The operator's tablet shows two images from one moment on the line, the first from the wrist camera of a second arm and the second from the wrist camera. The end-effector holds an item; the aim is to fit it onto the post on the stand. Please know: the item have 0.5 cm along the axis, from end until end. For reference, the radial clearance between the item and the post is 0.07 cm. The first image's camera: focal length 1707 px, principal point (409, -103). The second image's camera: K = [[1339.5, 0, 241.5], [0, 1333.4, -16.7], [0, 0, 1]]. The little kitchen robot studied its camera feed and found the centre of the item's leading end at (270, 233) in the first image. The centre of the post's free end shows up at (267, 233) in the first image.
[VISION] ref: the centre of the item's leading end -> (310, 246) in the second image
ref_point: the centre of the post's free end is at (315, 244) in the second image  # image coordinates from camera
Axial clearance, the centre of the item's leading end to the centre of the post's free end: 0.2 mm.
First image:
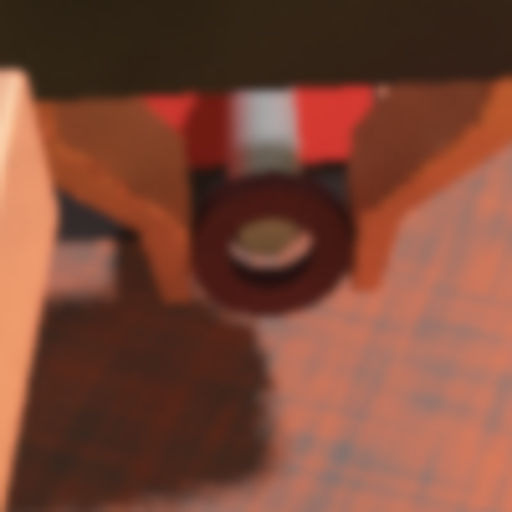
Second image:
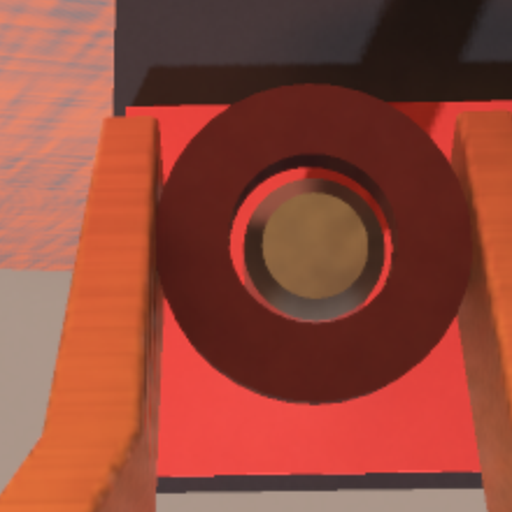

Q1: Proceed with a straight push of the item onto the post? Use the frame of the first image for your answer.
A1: Yes. It's lined up and straight, so guide it straight on.
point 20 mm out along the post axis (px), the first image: (271, 323)
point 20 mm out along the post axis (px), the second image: (329, 196)
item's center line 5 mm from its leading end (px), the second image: (313, 236)
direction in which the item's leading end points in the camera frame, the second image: [0.01, 0.35, 0.94]
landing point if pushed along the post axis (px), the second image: (310, 247)
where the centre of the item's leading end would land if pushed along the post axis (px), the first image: (270, 232)
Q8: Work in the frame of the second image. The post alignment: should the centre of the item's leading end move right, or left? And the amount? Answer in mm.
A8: right, 0.4 mm
